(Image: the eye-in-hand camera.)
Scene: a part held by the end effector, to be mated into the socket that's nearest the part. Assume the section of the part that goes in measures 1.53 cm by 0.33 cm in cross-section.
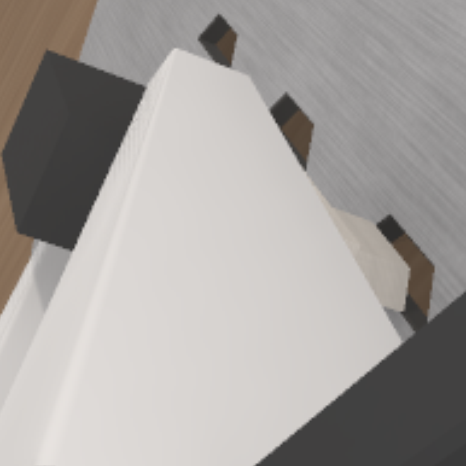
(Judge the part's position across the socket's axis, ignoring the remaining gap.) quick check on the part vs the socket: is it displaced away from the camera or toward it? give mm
away from the camera, 2 mm
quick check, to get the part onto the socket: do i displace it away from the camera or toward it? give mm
toward the camera, 2 mm
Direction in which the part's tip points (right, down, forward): [0.90, 0.33, 0.28]
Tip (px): (384, 259)
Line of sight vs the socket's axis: 61°
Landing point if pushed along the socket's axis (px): (385, 260)
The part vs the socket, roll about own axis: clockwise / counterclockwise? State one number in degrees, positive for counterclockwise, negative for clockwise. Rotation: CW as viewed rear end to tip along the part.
0
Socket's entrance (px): (397, 265)
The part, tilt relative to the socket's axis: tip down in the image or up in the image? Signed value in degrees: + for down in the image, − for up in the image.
0
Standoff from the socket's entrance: 0 mm
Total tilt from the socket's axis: 0°
